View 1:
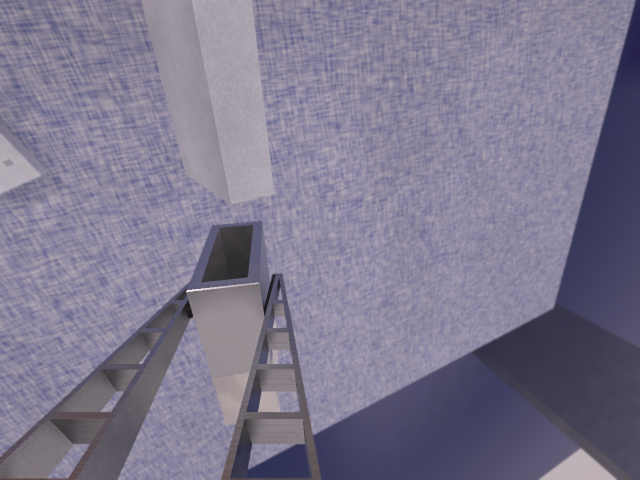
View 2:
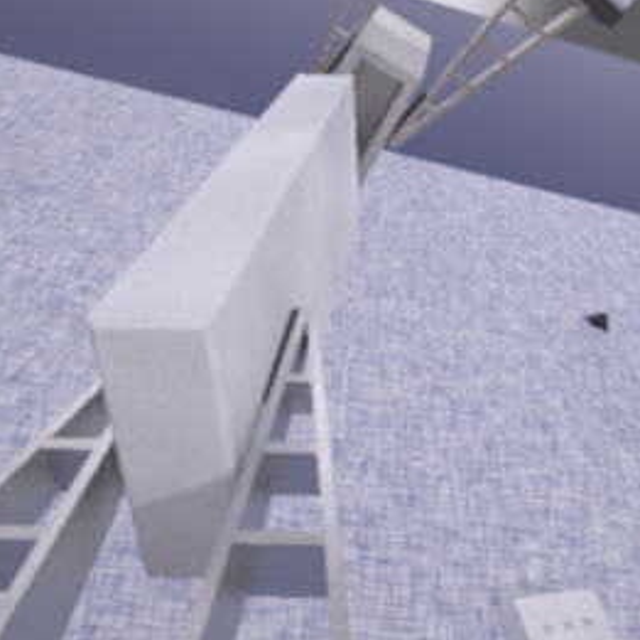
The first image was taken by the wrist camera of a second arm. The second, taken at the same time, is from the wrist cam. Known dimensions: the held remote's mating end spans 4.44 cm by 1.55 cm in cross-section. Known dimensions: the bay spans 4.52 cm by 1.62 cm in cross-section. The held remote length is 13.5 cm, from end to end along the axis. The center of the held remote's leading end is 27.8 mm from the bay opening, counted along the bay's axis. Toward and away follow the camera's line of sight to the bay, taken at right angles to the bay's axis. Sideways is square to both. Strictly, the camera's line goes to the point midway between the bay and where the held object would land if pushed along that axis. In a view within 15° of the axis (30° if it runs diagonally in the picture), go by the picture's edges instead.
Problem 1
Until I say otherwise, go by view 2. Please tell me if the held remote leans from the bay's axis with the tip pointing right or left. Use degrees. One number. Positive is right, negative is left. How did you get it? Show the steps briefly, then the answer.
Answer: Tip at (330, 148)
50 mm back along its center line: (297, 215)
If it were straight, that would be at (295, 214)
The difference has a component of 2.3 px right
At about 4.32 px/mm, that's 2.3 / 4.32 = 0.5 mm
Its tail end leans asin(0.5 / 50) = 1° that way, so its tip points left
Answer: -1

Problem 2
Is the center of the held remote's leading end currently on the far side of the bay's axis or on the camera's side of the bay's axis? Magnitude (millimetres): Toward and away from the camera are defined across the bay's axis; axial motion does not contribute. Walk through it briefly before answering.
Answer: View 2: tip at (330, 148), bay at (350, 129)
View 1: tip at (226, 185), bay at (231, 249)
Let g be the gap along the axis, d the offset away from view 2's camera, and s the offset to the right in view 2
s ≈ -2.7 mm
In view 2 it looks 7.8 mm out along the axis: 0.32 g + 0.95 d + 0.02 s = 7.8
In view 1 it looks 23.8 mm out along the axis: 0.88 g + 0.47 d + 0.08 s = 23.8
Solving: g = 27.9 mm, d = -1.1 mm
Answer: 1.1 mm to the camera's side

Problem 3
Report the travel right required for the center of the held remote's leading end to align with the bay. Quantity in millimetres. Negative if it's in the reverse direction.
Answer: 2.7

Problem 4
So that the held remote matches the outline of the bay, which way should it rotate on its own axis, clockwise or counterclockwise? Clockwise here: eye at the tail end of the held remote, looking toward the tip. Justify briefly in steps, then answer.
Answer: Across its tip, its midline runs from (308, 148) to (353, 149)
Matched to the bay, that would run from (310, 137) to (350, 159)
So it's rolled about 30° counterclockwise
Answer: Clockwise
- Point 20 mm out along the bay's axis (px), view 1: (222, 204)
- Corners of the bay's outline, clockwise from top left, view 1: (219, 227), (253, 224), (247, 277), (201, 282)
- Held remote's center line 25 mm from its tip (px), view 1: (212, 114)
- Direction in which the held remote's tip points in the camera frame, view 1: [0.02, 0.87, 0.48]
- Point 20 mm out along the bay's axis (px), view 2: (341, 147)
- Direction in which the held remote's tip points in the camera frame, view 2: [-0.01, -0.42, 0.91]
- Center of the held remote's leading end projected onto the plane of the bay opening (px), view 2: (344, 122)
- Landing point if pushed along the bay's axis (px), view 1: (237, 249)

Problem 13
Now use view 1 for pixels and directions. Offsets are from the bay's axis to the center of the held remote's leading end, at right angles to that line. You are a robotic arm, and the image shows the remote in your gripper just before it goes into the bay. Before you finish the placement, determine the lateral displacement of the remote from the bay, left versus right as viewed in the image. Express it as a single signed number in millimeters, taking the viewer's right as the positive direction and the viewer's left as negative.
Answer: +2.5 mm

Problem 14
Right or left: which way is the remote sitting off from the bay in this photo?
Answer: right

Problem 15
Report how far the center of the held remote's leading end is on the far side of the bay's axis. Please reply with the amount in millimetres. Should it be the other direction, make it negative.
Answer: -1.4

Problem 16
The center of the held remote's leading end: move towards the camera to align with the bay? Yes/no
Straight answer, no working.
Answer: No
